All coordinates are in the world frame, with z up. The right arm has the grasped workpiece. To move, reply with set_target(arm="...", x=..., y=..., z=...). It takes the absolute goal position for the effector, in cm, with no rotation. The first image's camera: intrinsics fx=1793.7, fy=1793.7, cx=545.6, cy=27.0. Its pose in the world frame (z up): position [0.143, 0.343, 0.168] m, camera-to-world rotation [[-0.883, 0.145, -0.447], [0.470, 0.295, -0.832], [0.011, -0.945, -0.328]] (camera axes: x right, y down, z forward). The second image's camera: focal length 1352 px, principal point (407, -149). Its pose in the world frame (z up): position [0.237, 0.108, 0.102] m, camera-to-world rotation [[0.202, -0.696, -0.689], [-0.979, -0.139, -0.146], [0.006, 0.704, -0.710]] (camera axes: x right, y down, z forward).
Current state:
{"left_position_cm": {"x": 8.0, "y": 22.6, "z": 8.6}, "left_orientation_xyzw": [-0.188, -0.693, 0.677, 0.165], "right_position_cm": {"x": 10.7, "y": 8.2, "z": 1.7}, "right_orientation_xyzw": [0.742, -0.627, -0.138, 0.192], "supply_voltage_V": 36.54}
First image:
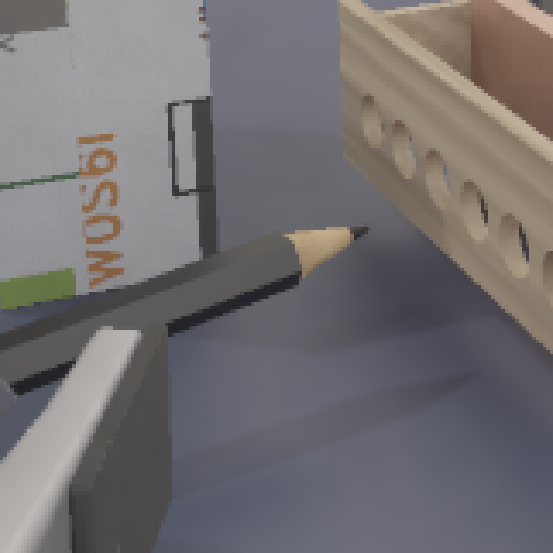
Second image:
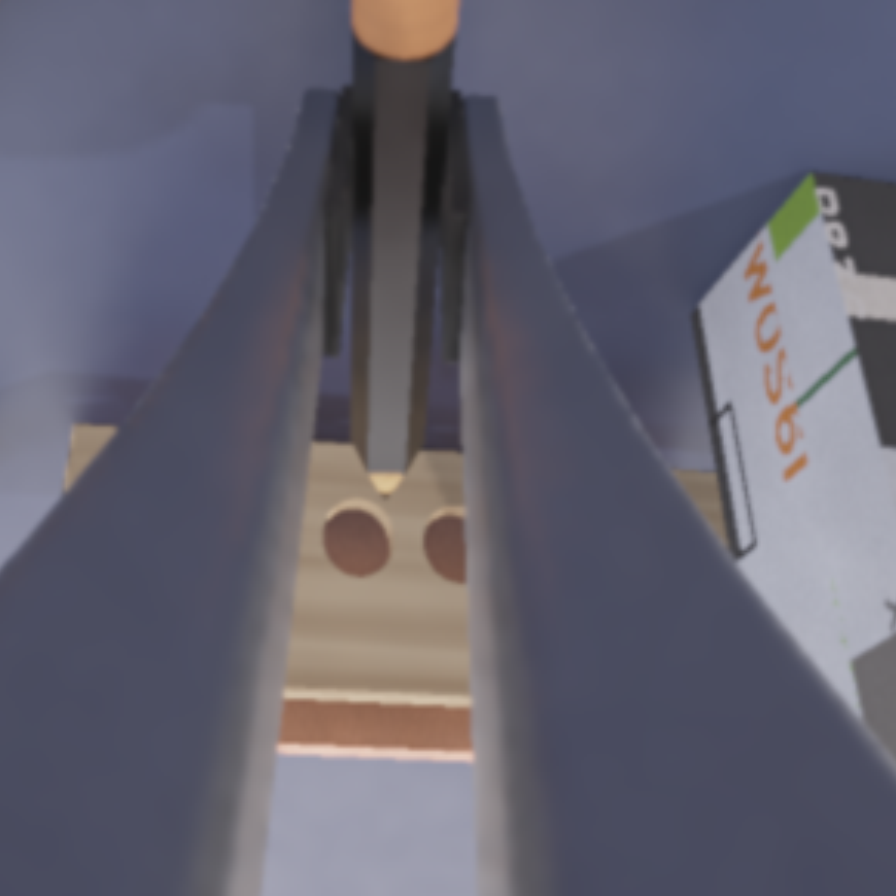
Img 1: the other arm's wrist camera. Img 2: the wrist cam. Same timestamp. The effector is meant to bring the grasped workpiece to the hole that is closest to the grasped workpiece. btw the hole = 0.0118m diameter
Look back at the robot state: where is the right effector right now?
{"x": 10.7, "y": 8.2, "z": 1.7}
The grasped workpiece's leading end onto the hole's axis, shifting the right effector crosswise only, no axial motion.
set_target(arm="right", x=10.7, y=8.2, z=1.6)
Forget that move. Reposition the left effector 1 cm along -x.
set_target(arm="left", x=7.0, y=22.6, z=8.6)
